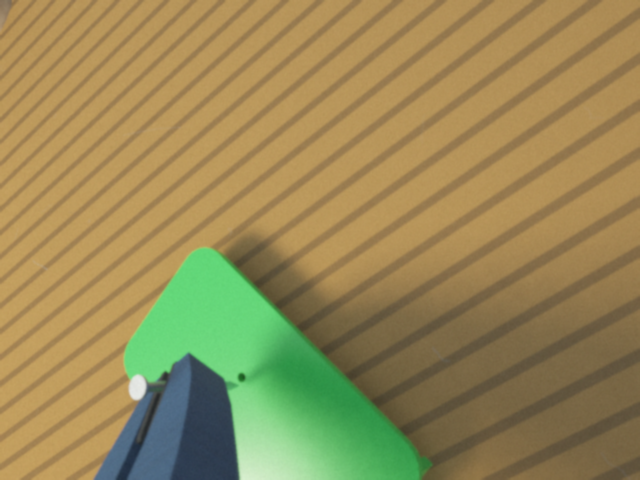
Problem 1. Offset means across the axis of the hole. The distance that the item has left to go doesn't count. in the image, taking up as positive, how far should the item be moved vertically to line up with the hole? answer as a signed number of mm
+2.3 mm
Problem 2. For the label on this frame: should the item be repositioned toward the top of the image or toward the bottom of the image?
Top
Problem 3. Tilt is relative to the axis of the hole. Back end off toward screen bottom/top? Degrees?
Toward screen top, 4.1°
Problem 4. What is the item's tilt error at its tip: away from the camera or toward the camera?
The tip is off by 5.2° toward the camera.
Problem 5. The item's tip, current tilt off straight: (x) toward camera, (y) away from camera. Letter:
x
